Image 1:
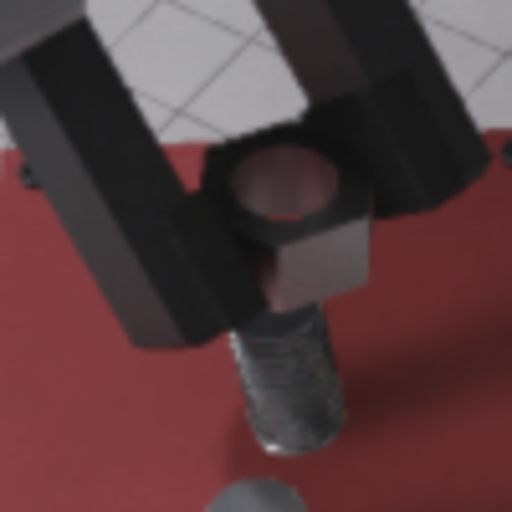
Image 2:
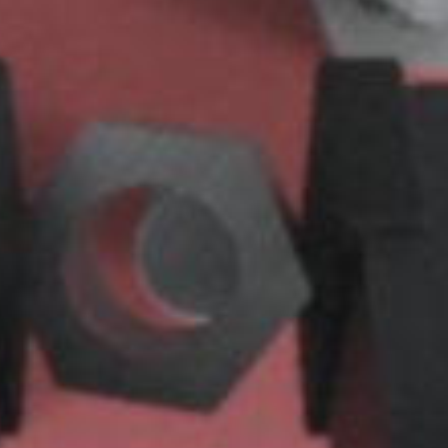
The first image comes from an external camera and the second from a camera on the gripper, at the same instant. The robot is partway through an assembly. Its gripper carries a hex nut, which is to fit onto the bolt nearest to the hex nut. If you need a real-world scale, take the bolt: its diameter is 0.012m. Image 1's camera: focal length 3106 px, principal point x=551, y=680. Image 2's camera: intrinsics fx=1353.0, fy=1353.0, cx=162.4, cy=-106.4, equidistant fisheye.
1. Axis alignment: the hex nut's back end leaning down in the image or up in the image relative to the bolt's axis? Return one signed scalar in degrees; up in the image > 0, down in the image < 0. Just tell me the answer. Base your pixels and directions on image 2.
-1
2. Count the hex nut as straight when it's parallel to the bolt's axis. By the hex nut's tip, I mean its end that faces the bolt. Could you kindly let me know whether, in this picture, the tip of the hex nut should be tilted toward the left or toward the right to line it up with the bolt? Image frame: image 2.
The tip should be tilted toward the left.
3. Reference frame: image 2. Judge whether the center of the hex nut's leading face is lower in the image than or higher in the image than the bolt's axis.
higher
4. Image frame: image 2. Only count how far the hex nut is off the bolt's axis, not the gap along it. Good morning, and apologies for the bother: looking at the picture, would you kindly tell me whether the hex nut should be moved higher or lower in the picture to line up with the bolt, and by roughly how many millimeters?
Lower, by 1.7 mm
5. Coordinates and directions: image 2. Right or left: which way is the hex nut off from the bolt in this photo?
It's off to the left.
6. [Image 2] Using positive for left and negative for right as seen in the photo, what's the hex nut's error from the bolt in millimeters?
+2.6 mm
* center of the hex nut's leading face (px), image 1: x=288, y=249
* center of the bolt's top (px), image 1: x=272, y=303
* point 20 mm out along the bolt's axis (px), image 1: x=246, y=186
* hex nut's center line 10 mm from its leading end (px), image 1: x=285, y=183
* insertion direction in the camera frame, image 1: [0.07, 0.56, 0.82]
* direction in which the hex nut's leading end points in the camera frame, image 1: [-0.03, 0.64, 0.77]
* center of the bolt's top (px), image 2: x=205, y=254
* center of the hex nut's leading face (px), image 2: x=172, y=248
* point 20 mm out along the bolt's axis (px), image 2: x=210, y=295
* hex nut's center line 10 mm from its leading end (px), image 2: x=151, y=270
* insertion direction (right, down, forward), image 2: [0.01, 0.13, 0.99]
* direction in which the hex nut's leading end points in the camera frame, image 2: [0.16, 0.11, 0.98]
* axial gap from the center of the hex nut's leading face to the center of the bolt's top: 9.0 mm
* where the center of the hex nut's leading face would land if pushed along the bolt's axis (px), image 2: x=173, y=234
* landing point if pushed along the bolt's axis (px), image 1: x=299, y=300
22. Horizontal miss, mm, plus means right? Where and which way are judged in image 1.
3.1 mm
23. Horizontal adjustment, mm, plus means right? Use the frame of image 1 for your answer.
-3.1 mm
